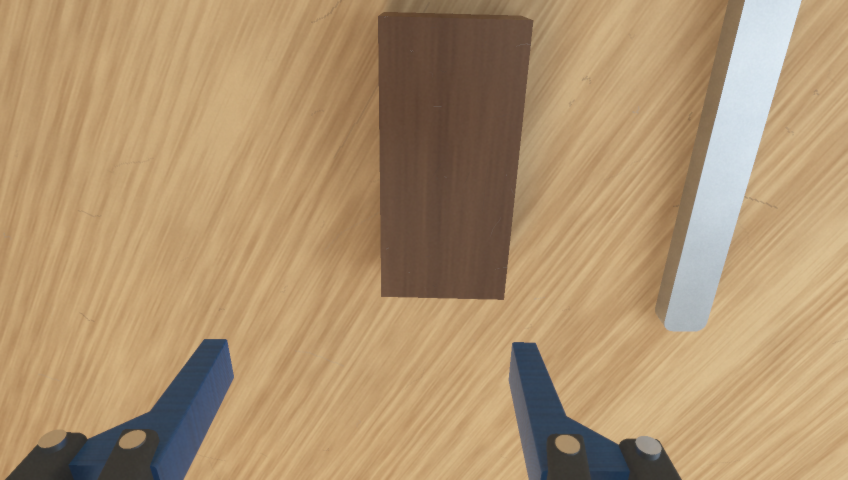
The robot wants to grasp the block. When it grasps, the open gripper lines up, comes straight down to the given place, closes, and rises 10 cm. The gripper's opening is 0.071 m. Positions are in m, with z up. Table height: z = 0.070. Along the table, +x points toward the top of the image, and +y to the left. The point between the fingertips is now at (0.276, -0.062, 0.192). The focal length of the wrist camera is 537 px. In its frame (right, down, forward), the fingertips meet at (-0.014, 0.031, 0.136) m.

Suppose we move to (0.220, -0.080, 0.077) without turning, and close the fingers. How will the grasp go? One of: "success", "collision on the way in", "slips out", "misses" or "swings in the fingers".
misses

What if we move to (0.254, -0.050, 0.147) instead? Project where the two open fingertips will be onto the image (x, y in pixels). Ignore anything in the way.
(249, 327) and (452, 329)
